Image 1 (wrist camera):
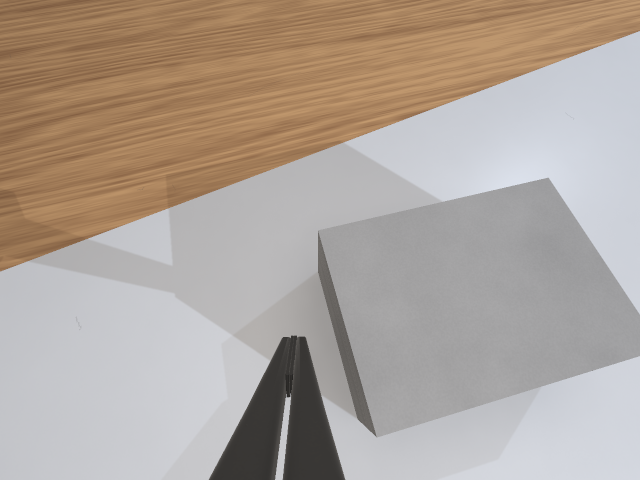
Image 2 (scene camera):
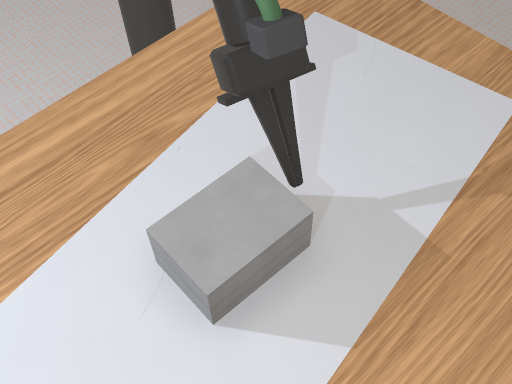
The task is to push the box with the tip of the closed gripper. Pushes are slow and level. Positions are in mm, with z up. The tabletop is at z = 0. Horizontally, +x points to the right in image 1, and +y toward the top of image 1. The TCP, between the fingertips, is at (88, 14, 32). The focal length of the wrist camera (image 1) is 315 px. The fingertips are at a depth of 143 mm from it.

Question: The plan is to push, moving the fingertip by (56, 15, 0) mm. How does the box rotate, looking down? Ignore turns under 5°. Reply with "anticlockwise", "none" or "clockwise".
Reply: none
